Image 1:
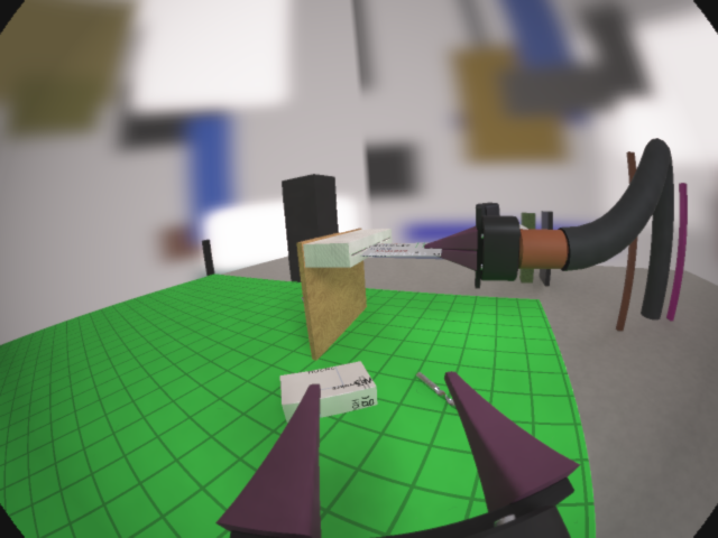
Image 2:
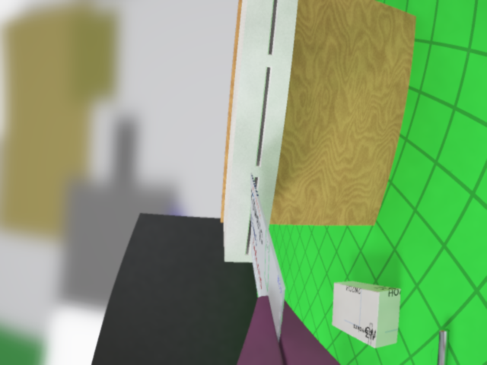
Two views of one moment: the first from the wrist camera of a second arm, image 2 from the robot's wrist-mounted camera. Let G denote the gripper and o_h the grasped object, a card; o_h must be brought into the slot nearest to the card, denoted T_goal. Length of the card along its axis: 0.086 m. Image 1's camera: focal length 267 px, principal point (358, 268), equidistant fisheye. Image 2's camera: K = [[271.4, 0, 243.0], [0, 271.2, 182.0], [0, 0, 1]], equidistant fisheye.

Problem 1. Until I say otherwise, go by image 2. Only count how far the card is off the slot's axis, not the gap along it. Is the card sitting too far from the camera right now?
No
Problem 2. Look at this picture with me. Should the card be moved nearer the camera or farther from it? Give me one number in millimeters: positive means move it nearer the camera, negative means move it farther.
-6.0 mm
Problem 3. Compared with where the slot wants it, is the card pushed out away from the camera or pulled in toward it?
Pulled in
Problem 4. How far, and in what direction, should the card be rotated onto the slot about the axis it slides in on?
7 degrees clockwise
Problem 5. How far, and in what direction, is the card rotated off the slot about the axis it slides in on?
7 degrees counterclockwise
